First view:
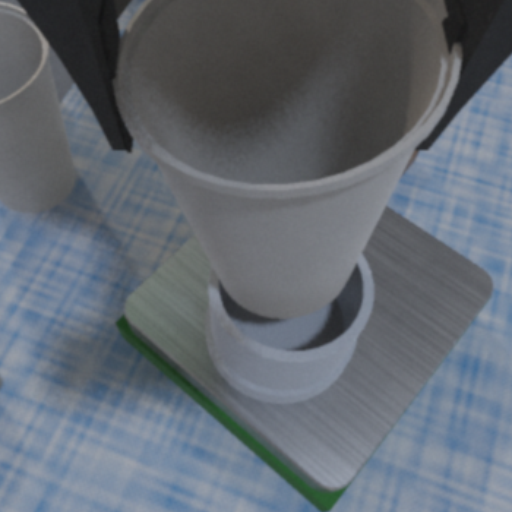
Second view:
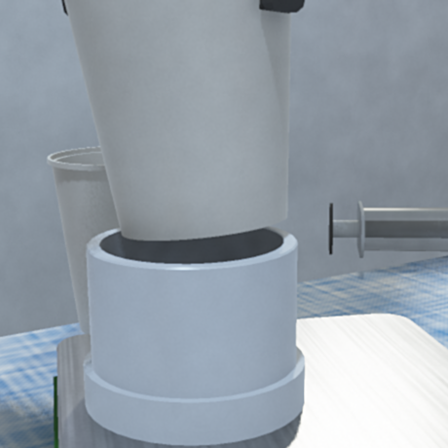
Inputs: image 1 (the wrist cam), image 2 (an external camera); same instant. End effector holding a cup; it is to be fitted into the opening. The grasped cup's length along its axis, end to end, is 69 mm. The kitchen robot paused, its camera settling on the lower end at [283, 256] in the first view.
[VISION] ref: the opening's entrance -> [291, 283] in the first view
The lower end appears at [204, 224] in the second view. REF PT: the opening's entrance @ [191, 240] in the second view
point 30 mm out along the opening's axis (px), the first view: [305, 223]
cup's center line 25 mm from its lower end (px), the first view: [282, 205]
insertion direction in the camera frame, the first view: [0.00, 0.39, 0.92]
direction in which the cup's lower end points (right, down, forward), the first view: [0.11, 0.38, 0.92]
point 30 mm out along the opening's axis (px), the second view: [188, 108]
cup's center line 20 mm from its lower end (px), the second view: [194, 139]
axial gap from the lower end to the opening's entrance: 2.3 mm
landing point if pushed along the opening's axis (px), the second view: [204, 233]
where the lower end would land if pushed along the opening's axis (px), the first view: [282, 261]

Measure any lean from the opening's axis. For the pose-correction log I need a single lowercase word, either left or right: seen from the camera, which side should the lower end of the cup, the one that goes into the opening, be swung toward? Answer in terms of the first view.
left

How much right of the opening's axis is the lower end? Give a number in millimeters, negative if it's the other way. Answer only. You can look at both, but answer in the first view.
-3.8

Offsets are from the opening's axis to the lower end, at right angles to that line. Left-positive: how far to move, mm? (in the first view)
-3.8 mm

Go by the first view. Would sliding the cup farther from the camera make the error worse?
Yes

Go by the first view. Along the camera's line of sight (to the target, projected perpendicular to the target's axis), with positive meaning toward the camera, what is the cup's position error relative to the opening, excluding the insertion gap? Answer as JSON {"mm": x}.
{"mm": -6.7}

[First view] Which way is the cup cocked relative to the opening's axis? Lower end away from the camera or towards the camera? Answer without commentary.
away

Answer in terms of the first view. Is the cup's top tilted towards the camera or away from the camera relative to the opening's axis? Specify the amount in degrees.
2.1 degrees towards
